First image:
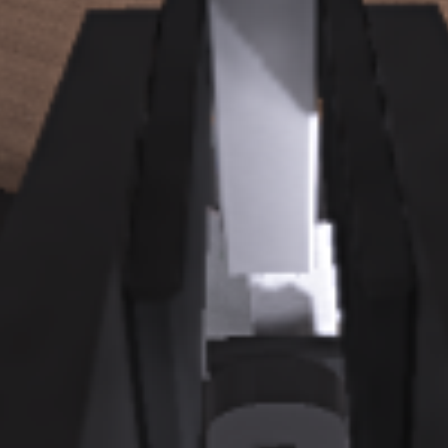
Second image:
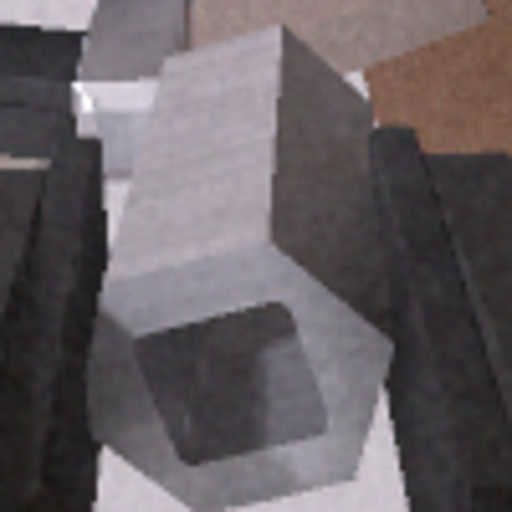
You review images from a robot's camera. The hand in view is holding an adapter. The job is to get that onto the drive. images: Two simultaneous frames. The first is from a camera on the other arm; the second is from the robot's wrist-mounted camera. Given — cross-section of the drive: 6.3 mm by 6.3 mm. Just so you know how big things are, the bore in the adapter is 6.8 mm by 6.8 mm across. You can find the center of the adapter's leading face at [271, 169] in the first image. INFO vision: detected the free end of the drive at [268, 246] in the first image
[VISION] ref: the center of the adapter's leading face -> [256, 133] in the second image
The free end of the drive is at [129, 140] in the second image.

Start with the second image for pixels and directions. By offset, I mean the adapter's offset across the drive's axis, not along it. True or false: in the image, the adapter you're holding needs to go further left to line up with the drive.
True

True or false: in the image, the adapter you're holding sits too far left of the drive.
False

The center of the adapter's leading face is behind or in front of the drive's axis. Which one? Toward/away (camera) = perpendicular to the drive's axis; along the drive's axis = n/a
in front

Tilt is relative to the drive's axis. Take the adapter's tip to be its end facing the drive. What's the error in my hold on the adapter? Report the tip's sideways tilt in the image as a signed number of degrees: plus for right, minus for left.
4°

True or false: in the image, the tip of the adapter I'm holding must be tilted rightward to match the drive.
False

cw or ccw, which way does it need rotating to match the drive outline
cw

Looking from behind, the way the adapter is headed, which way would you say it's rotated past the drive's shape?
Counterclockwise.

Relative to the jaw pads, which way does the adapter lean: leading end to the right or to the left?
right

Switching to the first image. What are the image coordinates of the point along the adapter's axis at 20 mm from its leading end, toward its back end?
[276, 316]

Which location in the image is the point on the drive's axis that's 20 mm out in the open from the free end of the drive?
[273, 375]

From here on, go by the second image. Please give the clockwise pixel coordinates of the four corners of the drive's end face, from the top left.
[81, 99], [171, 97], [175, 179], [87, 182]

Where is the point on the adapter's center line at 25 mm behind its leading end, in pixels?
[234, 359]

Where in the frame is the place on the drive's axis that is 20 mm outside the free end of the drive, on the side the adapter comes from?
[107, 310]

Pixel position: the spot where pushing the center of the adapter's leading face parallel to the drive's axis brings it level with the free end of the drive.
[256, 130]

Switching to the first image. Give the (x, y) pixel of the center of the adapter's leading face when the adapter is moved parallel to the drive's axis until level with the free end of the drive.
[271, 164]
